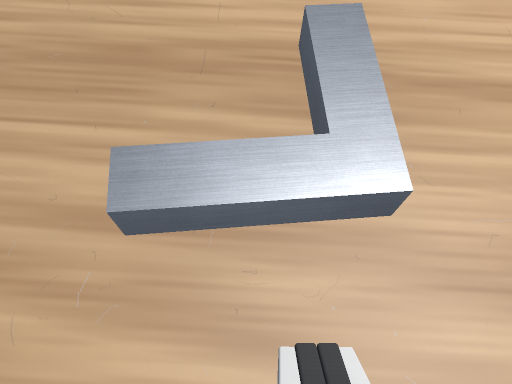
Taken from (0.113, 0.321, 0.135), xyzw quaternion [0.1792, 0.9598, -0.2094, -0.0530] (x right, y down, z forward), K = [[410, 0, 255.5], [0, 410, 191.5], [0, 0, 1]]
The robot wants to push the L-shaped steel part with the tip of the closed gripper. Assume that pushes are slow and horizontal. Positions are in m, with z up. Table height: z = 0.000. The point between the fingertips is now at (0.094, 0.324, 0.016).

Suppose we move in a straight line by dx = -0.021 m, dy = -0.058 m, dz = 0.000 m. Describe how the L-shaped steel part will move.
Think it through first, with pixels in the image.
The push goes from (314, 368) to (298, 167).
In the image, it goes mostly up.
The center of mass is at (293, 140). Projected to the push's height, it's at (294, 132).
The push's line passes through the center of mass.
Pushing up, through the center of mass, slides it with almost no turn.
Answer: It slides along with almost no turn.
